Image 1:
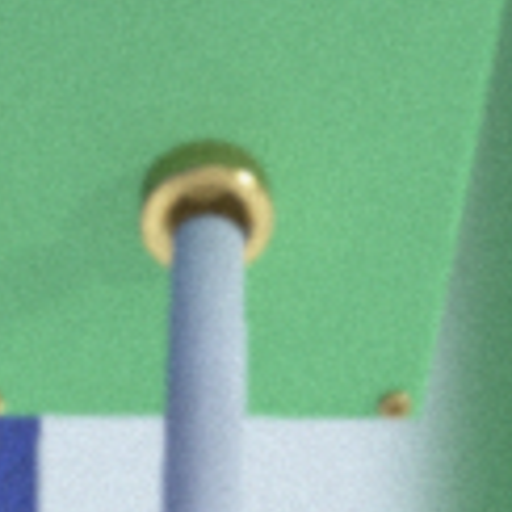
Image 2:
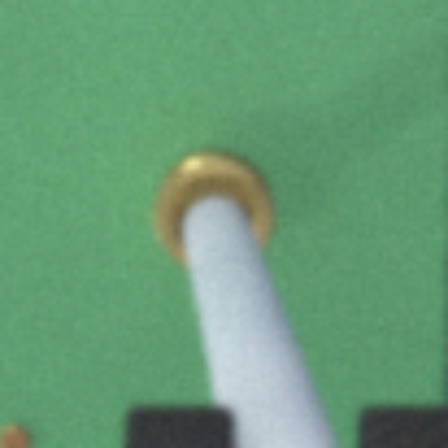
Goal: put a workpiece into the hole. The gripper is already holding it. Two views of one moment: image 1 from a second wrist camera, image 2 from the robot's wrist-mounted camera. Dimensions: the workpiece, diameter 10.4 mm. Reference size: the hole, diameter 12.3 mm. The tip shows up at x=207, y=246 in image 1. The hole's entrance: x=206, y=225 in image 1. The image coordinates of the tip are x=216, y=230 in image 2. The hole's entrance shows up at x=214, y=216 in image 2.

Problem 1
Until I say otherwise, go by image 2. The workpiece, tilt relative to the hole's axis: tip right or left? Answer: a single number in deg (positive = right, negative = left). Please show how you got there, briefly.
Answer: Tip at x=216, y=230
50 mm back along its center line: x=240, y=310
If it were straight, that would be at x=224, y=319
The difference has a component of 15.4 px right
At about 7.78 px/mm, that's 15.4 / 7.78 = 2.0 mm
Its tail end leans asin(2.0 / 50) = 2° that way, so its tip points left
So: -2
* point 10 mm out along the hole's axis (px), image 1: x=209, y=266
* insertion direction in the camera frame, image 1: [0.01, -0.72, 0.70]
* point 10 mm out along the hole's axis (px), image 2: x=216, y=230
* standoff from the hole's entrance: 6.3 mm
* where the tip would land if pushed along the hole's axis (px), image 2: x=215, y=221
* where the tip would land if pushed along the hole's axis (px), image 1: x=206, y=220
